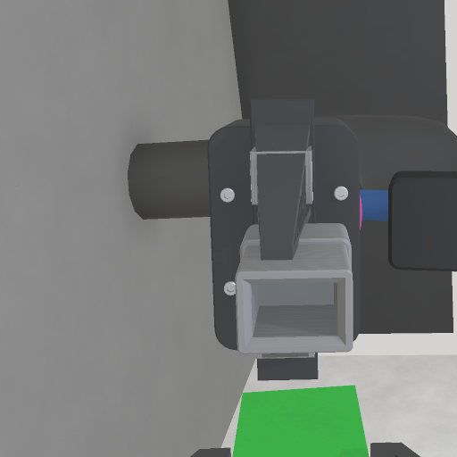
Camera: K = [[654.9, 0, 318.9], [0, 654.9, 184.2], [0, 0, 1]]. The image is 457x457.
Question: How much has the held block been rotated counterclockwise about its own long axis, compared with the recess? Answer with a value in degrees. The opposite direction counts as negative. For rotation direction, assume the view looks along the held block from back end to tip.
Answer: 2.3
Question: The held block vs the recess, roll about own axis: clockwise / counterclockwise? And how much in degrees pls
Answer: 2.3° counterclockwise
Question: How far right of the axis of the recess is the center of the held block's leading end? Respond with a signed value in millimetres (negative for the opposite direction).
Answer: 2.0
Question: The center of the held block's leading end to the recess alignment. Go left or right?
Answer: left
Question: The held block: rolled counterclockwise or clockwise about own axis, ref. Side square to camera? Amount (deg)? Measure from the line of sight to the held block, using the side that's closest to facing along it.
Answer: 2.3° counterclockwise
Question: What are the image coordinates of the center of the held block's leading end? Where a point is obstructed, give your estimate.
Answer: (300, 417)
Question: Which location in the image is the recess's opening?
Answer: (294, 312)
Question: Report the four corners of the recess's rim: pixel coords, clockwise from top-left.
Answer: (250, 286), (337, 285), (338, 338), (251, 340)
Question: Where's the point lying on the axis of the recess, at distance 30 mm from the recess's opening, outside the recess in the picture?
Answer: (291, 365)
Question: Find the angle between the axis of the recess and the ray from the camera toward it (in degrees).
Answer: 20.0
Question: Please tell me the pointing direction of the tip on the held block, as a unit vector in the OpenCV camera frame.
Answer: [-0.04, -0.17, 0.98]
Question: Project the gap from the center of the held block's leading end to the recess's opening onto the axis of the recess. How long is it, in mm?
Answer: 50.2 mm
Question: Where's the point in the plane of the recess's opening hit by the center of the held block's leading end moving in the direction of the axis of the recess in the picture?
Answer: (302, 314)
